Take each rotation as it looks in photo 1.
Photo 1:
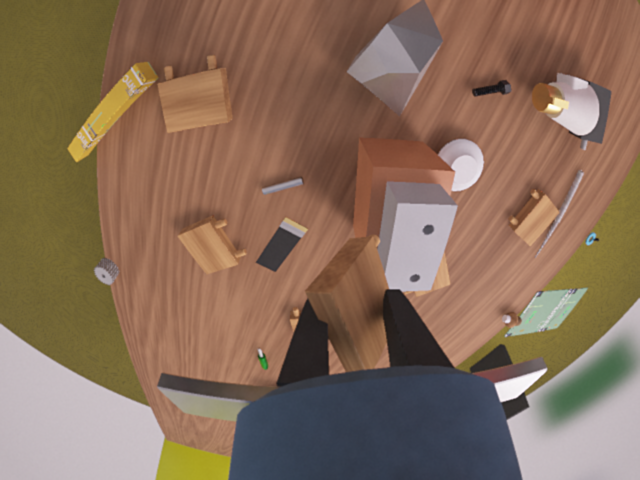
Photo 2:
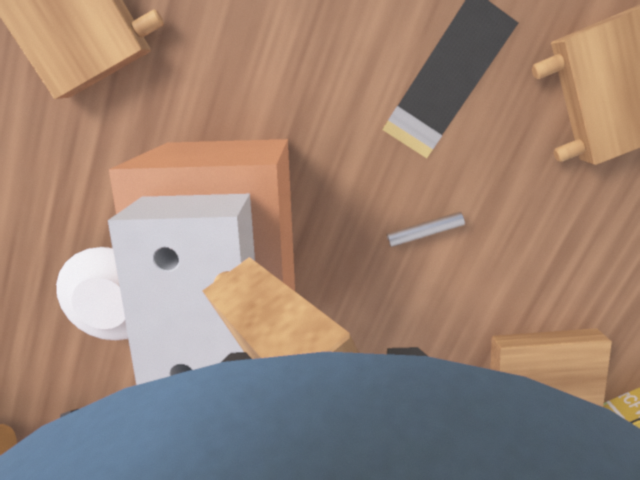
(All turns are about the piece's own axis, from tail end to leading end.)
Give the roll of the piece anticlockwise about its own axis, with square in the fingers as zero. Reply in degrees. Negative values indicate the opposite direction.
24
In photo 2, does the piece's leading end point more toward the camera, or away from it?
Away
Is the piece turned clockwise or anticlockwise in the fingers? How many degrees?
Anticlockwise, 24 deg
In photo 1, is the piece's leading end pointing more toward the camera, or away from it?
Away
